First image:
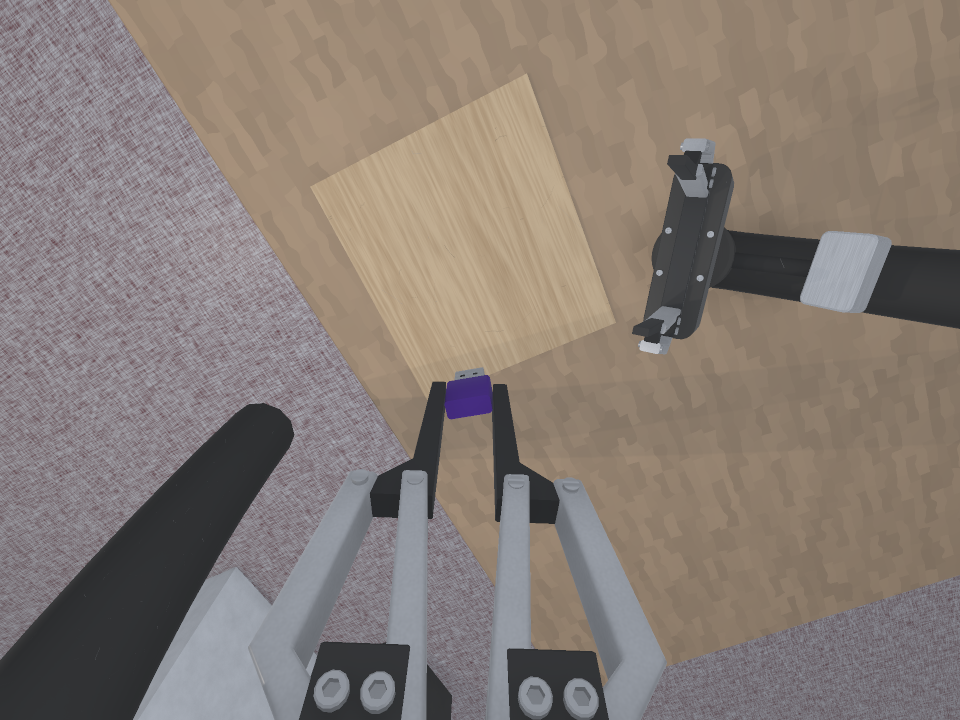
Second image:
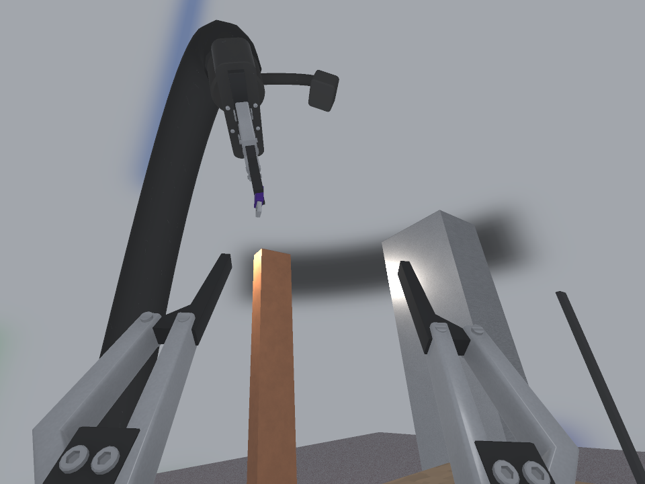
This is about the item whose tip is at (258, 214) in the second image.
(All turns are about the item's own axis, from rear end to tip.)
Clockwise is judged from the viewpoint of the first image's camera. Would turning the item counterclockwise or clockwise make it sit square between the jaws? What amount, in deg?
clockwise, 13 deg
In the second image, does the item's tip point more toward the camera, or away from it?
toward
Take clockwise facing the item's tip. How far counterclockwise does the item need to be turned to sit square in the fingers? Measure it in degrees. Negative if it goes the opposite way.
+13
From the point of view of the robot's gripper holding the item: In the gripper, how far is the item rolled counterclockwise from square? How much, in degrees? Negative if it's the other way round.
+13
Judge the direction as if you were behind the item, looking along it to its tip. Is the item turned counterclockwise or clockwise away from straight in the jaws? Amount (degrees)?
counterclockwise, 13 deg
